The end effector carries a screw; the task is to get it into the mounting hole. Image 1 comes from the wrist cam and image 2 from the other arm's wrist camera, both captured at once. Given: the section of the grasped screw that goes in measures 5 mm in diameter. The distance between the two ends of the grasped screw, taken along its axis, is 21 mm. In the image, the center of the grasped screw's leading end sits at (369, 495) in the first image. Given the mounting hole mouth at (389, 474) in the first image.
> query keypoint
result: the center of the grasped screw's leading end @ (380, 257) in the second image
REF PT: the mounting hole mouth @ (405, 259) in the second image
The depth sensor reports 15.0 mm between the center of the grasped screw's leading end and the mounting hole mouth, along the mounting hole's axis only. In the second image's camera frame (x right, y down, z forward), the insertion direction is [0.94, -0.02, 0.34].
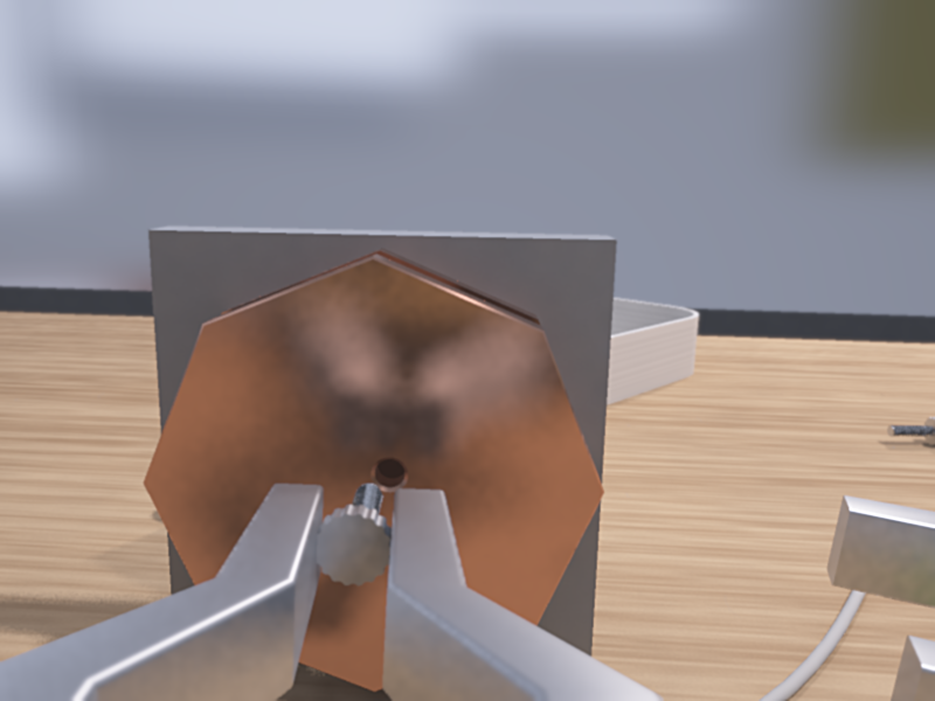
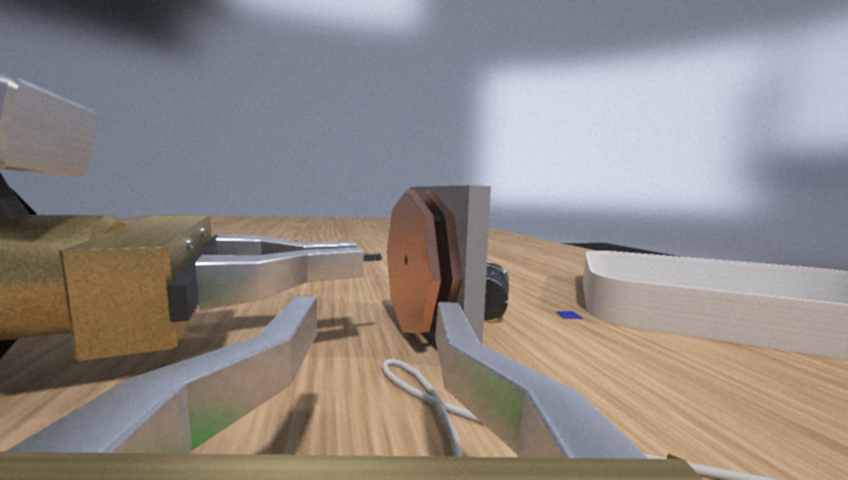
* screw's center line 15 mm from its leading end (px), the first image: (357, 532)
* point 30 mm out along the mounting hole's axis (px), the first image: (372, 543)
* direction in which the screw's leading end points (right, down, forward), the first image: [0.00, -0.21, 0.98]
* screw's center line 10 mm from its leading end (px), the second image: (364, 257)
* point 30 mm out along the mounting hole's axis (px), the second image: (356, 261)
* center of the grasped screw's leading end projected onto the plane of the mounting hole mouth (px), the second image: (404, 256)
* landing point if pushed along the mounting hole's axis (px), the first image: (378, 465)
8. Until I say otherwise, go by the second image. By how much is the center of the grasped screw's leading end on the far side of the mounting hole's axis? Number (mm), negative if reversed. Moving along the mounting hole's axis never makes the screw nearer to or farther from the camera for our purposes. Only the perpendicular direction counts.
+2
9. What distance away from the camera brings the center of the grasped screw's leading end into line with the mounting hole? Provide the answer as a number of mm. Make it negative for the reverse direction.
-2
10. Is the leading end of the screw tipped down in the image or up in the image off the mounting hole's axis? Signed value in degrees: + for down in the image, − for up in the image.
0
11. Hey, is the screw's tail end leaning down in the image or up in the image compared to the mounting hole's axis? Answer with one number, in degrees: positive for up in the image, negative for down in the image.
0
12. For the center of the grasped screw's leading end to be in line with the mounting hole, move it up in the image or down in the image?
down
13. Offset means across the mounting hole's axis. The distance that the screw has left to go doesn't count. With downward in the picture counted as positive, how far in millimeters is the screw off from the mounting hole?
-2 mm
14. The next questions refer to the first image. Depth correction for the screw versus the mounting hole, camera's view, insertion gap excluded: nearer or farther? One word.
farther
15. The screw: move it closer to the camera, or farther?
Farther
